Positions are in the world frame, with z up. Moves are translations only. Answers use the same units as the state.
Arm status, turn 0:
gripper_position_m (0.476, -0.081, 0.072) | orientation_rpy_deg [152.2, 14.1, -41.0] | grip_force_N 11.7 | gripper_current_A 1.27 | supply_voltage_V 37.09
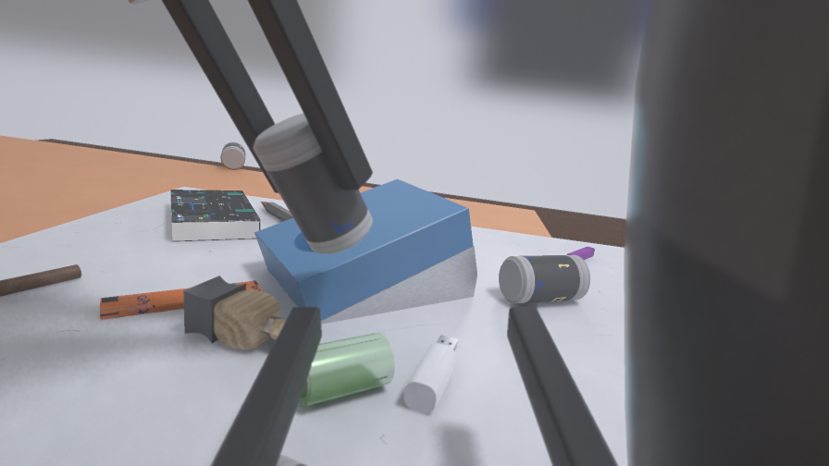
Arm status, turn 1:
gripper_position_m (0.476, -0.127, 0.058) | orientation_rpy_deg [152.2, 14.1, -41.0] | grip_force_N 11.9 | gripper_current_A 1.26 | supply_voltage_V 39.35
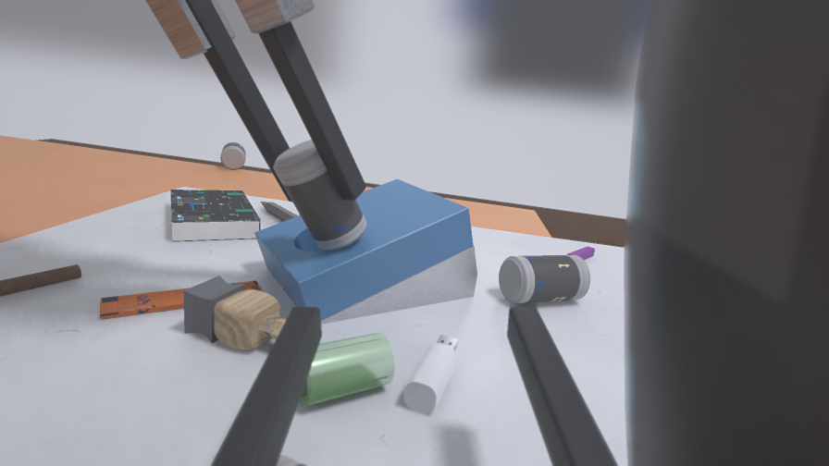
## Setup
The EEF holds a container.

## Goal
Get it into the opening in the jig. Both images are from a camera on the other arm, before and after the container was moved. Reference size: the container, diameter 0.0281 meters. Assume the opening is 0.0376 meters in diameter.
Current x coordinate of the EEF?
0.476 m
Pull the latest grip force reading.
11.9 N
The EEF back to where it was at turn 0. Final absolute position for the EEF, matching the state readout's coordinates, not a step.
(0.476, -0.081, 0.072)
